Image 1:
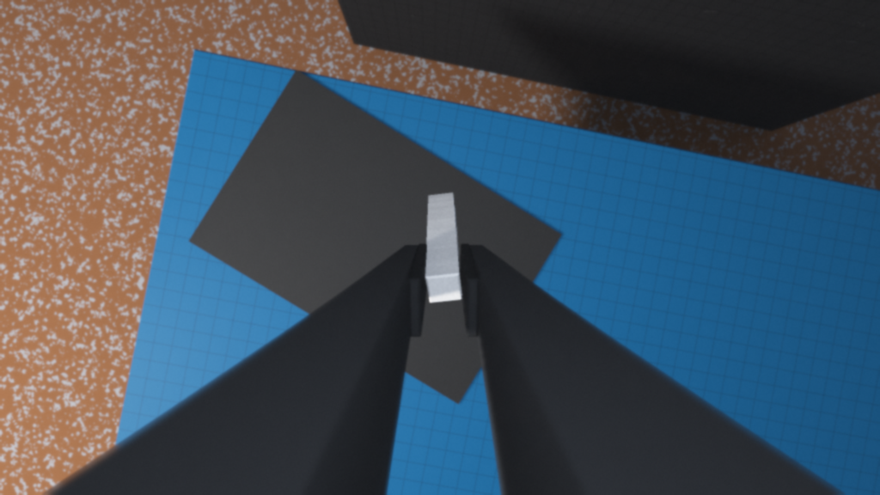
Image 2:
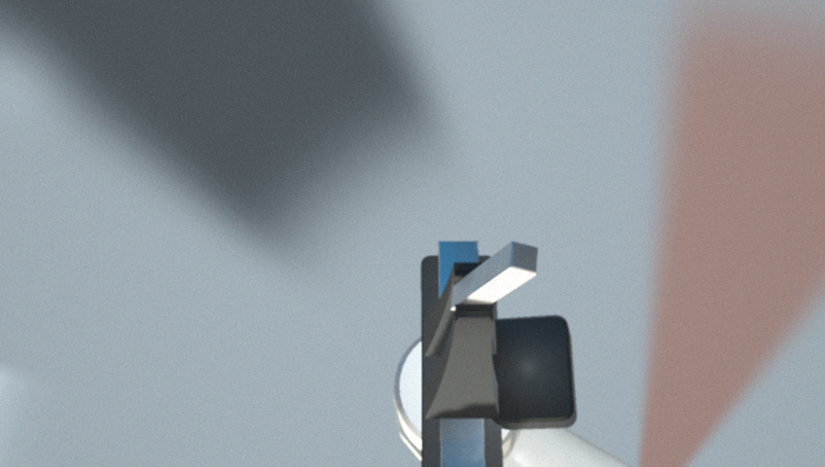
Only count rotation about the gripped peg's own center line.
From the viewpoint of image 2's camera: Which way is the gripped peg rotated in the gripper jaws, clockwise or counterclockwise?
Clockwise

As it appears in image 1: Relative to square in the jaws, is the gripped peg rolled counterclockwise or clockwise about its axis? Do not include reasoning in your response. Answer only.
Counterclockwise

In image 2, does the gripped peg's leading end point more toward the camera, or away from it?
Toward

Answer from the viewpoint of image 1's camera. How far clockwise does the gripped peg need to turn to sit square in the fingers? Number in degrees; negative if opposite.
7
